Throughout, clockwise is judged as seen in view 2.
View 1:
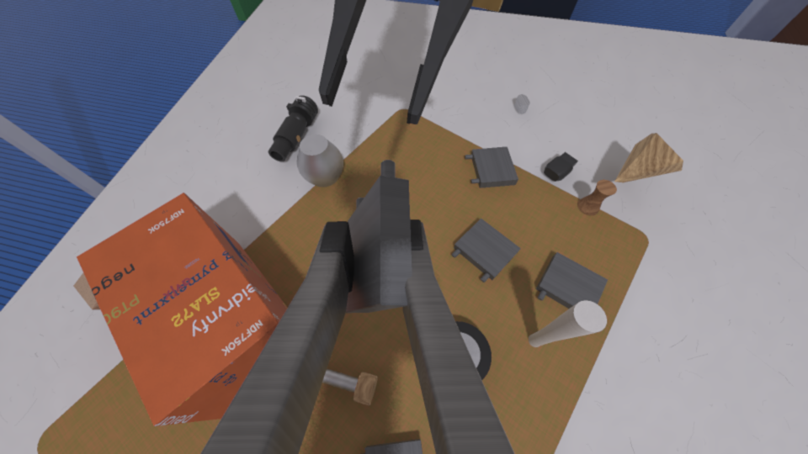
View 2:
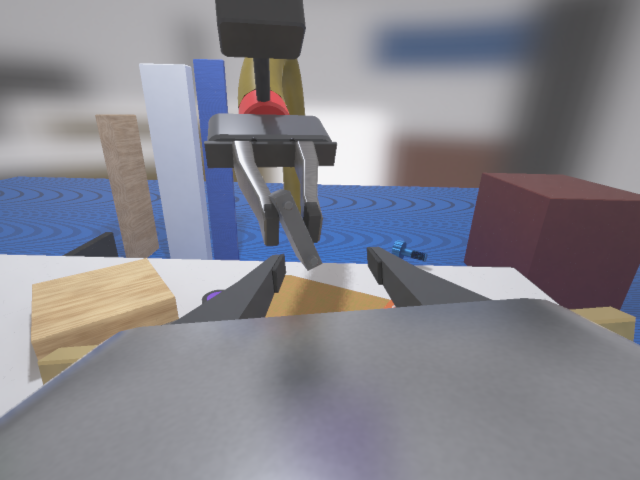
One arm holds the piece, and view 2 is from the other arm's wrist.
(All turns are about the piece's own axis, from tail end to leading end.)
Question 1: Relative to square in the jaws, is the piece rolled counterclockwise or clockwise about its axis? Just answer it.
counterclockwise

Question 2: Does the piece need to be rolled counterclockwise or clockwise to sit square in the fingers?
clockwise
